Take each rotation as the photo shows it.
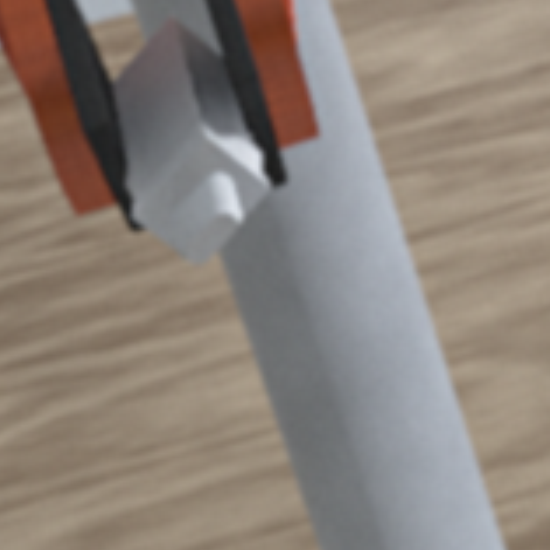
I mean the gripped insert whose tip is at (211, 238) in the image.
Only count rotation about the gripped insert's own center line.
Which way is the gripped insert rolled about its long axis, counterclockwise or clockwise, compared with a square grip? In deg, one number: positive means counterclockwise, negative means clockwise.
31.3
